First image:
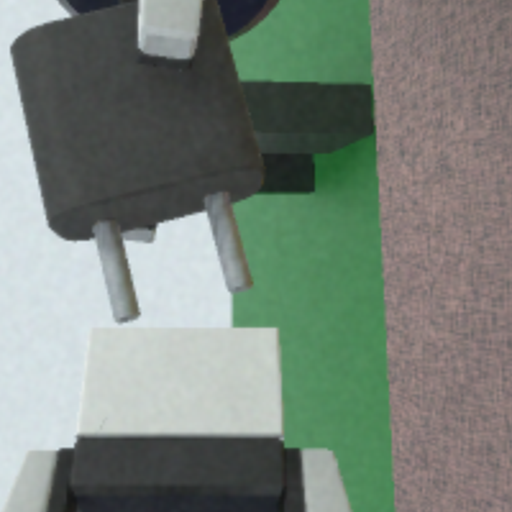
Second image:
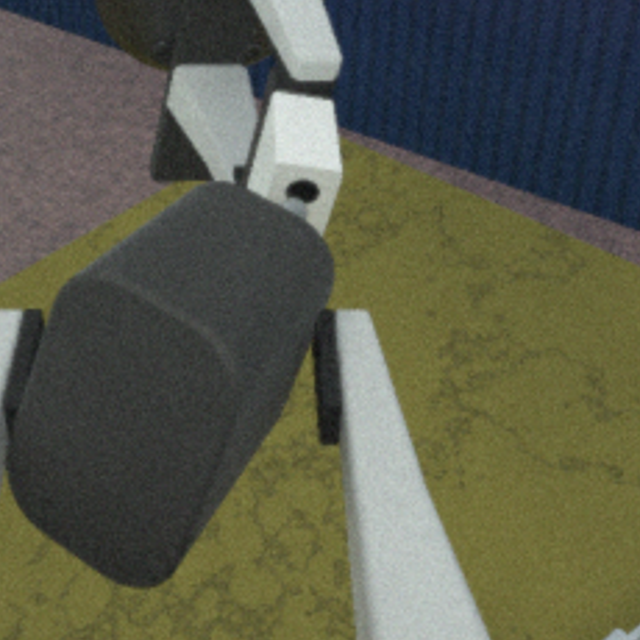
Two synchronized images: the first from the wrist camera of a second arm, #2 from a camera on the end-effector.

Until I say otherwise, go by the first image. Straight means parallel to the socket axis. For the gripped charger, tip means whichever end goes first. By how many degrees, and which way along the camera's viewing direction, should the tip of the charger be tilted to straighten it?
28° toward the camera
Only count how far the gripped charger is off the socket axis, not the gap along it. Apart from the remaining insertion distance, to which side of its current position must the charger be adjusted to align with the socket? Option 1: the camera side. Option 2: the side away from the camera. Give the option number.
2
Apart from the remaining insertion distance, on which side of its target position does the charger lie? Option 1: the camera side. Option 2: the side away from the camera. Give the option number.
1
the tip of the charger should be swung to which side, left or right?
left
